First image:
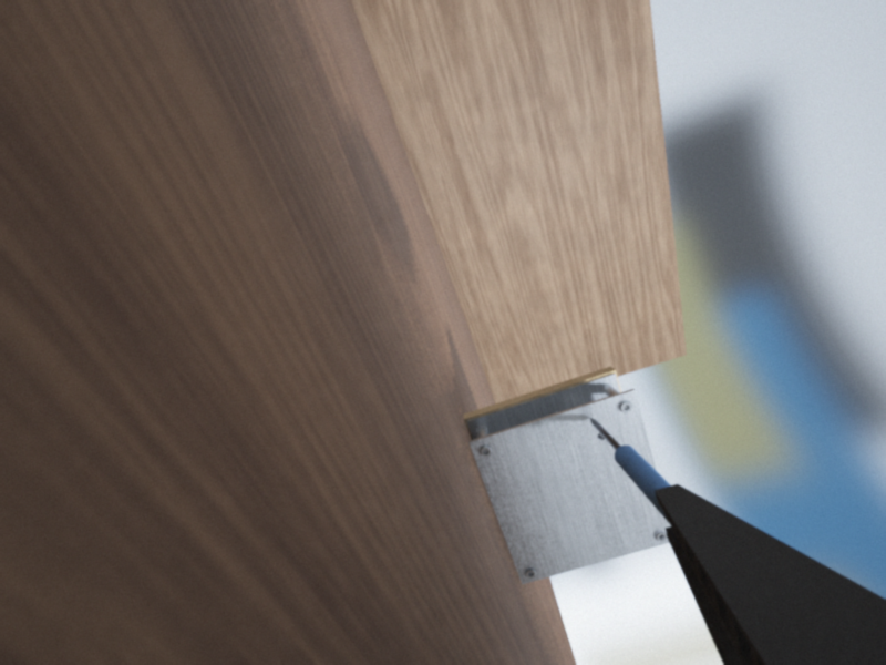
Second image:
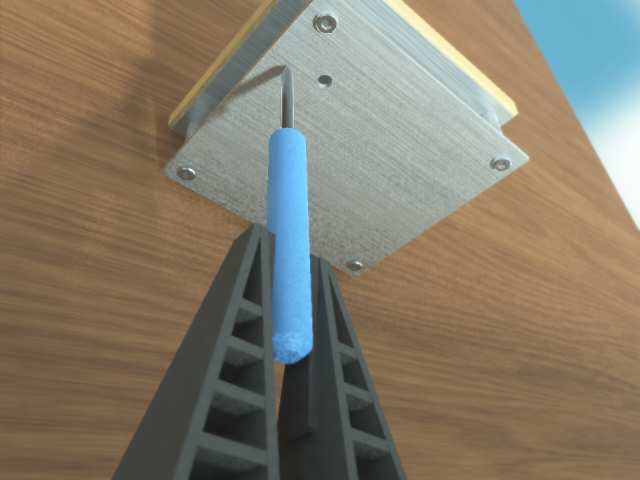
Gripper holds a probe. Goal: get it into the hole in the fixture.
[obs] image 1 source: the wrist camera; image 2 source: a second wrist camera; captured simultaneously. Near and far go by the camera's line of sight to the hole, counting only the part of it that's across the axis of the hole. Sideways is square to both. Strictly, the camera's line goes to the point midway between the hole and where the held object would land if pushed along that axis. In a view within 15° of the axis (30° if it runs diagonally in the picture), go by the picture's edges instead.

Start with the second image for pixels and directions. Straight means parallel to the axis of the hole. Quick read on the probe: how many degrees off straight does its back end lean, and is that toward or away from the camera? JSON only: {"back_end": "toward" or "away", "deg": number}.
{"back_end": "toward", "deg": 2}

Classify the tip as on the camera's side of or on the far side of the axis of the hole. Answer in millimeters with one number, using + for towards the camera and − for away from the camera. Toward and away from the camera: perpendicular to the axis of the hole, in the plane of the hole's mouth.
+4.3

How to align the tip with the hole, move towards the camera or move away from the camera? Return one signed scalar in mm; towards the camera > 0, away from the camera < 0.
-4.3

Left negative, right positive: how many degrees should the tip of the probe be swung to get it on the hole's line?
2°

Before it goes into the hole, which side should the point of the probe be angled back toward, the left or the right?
It should be angled back toward the right.

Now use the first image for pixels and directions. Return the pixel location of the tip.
(590, 417)

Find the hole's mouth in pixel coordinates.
(601, 436)

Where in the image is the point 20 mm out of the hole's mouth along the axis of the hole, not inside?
(622, 462)

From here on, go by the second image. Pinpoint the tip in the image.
(287, 65)

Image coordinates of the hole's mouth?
(324, 81)

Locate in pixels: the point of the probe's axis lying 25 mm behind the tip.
(287, 128)

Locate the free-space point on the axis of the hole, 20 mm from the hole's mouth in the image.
(325, 133)

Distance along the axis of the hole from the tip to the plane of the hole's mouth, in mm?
0.2 mm

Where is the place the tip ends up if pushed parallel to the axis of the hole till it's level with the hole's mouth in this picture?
(287, 65)

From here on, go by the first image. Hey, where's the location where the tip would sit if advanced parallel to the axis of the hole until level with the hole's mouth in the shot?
(590, 417)
